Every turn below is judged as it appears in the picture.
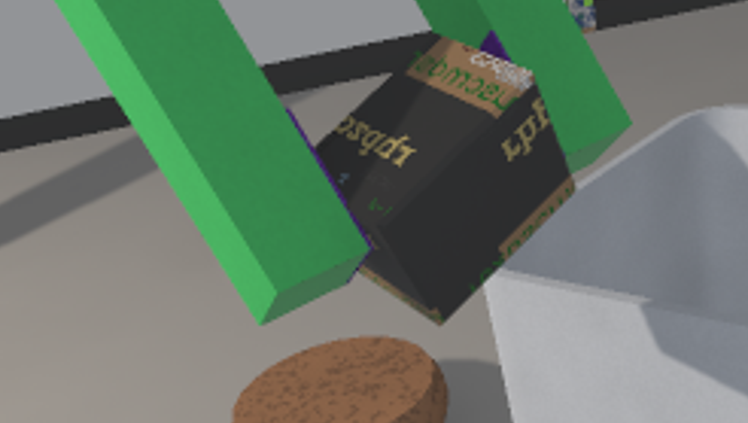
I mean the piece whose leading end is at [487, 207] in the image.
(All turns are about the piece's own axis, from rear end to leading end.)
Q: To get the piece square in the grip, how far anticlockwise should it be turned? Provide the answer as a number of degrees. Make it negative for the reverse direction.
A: -21
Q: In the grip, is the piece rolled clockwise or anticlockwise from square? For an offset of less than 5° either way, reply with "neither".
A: Anticlockwise
